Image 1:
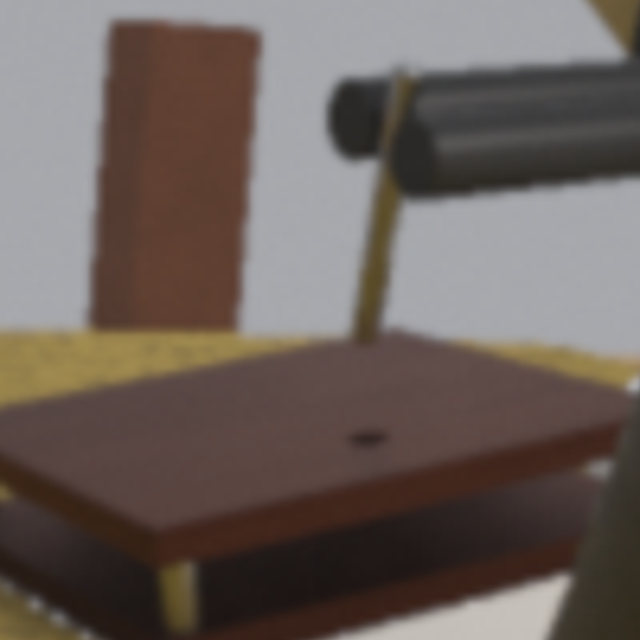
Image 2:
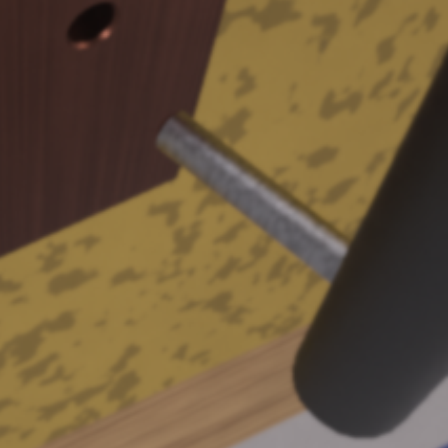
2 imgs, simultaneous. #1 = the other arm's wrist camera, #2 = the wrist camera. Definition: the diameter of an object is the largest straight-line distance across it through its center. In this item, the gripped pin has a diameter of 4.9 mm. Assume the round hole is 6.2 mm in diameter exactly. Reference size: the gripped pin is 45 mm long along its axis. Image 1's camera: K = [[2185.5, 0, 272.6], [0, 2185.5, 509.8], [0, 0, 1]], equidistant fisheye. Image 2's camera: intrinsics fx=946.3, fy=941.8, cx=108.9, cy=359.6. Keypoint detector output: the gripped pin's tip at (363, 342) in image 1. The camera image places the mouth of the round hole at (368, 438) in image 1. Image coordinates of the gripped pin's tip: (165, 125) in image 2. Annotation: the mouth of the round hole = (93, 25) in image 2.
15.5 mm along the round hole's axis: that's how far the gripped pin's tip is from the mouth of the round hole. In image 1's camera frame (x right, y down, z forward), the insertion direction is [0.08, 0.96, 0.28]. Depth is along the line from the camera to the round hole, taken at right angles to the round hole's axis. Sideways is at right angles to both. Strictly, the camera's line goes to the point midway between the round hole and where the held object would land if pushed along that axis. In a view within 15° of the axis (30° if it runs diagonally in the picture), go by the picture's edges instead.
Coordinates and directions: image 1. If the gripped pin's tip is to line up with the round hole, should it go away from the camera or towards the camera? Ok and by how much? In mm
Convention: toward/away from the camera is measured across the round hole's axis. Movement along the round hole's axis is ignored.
0.5 mm away
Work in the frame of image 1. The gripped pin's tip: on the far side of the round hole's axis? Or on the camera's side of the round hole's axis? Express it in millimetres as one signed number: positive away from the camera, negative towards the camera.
-0.5
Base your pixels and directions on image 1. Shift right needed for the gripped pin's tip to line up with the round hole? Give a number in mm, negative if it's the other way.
-0.3
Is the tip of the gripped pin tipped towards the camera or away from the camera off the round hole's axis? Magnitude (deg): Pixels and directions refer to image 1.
13° away
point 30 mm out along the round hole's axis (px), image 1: (355, 249)
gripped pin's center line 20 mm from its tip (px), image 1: (383, 222)
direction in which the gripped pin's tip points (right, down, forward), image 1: [-0.13, 0.86, 0.49]
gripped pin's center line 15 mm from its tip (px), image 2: (269, 206)
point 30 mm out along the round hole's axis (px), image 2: (229, 230)
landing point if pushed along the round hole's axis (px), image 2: (97, 24)
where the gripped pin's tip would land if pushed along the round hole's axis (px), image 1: (370, 438)
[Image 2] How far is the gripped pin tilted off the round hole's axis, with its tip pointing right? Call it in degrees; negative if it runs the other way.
-17
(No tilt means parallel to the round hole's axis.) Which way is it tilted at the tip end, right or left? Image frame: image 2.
left
